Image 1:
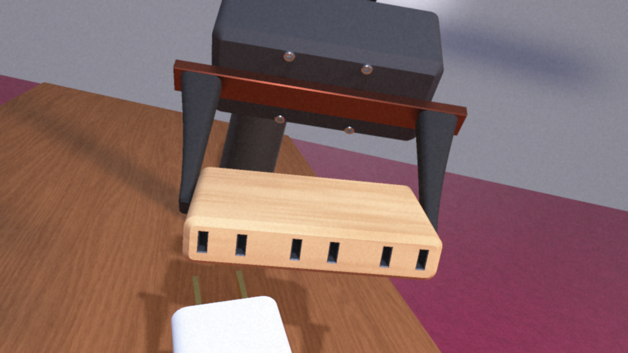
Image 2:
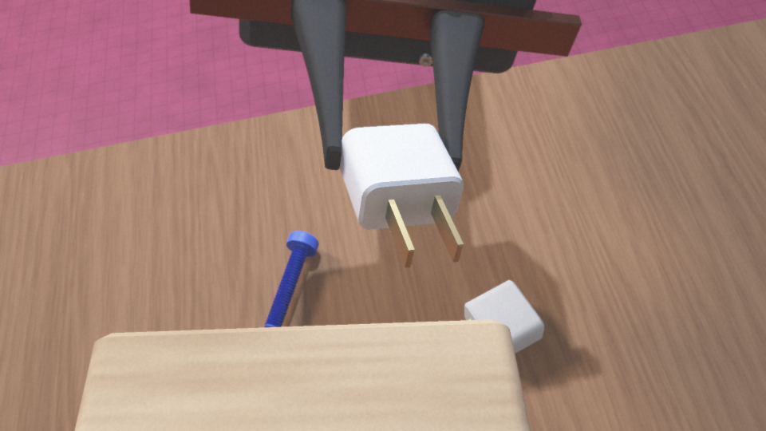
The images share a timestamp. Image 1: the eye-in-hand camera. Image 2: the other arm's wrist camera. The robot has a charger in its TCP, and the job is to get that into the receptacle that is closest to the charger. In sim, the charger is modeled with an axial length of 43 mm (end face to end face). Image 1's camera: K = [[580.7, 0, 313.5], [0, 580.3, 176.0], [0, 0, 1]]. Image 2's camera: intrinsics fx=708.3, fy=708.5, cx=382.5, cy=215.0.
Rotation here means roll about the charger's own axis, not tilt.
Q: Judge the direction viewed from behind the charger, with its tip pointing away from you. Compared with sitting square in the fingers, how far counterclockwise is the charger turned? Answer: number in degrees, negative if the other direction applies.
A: -1

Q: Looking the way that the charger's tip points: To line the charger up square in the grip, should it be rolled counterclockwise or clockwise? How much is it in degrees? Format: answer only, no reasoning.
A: Counterclockwise, 1°
